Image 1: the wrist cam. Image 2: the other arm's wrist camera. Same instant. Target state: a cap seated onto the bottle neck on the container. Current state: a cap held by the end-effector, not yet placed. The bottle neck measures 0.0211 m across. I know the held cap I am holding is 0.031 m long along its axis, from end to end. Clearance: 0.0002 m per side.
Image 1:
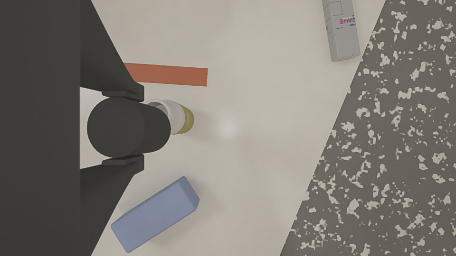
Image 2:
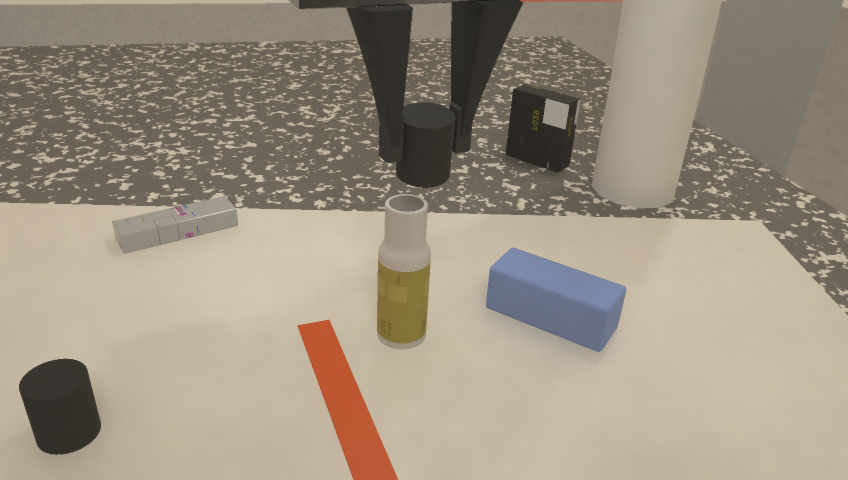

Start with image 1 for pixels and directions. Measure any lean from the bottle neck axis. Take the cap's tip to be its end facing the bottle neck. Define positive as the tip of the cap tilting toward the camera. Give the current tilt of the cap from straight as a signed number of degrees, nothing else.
6
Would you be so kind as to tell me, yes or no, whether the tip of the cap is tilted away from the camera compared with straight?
No
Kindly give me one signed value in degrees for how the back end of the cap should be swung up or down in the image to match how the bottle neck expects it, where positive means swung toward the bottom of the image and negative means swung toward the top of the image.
+2°
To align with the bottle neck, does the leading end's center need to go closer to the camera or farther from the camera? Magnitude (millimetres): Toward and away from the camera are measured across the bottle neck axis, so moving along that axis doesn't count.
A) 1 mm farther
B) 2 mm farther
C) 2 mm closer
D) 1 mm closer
B
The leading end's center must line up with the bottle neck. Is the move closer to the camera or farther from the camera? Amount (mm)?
2 mm farther
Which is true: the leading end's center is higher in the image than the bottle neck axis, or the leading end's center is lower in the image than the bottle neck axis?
lower
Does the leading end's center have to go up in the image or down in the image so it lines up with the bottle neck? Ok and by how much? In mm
9 mm up
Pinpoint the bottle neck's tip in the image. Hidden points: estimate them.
(154, 115)
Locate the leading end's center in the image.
(148, 129)
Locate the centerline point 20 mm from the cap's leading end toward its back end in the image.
(129, 128)
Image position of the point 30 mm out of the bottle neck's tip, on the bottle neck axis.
(134, 112)
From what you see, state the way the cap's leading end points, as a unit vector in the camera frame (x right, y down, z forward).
[0.11, 0.04, 0.99]
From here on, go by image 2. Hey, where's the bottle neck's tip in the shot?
(406, 203)
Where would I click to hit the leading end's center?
(422, 173)
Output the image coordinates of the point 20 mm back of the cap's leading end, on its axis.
(425, 137)
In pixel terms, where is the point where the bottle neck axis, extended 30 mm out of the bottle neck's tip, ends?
(408, 146)
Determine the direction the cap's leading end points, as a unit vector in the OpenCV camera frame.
[-0.06, 0.79, 0.60]
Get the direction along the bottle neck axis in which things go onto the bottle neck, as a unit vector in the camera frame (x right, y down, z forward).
[-0.05, 0.86, 0.51]
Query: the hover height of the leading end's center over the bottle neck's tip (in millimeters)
14
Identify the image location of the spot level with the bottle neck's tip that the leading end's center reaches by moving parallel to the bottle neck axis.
(421, 199)
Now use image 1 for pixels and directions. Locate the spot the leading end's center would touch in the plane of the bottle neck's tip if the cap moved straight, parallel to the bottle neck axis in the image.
(156, 129)
